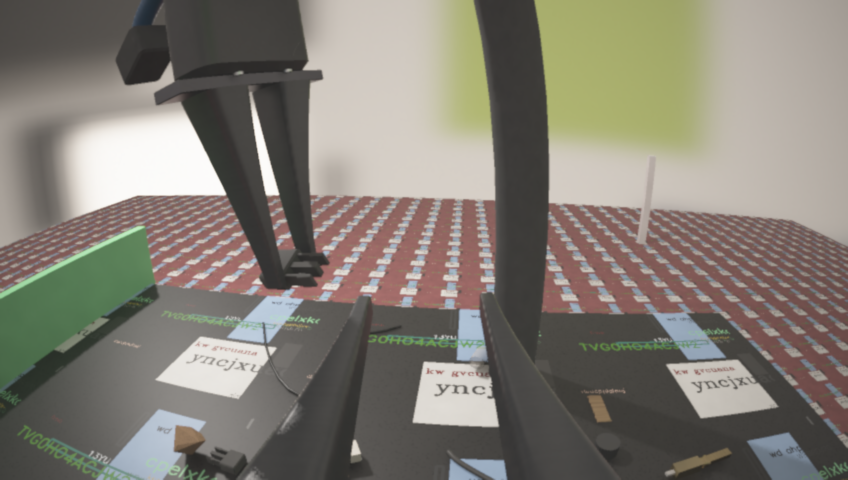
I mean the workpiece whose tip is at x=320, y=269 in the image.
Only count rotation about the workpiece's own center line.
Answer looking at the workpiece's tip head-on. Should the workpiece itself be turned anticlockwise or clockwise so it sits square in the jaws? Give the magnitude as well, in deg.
Clockwise, 24°
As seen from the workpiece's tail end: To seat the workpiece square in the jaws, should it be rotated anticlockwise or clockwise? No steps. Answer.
Anticlockwise
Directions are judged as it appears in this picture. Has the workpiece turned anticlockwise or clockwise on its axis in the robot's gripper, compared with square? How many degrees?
Anticlockwise, 24°
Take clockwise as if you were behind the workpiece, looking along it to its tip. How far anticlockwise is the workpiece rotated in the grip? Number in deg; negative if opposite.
-24
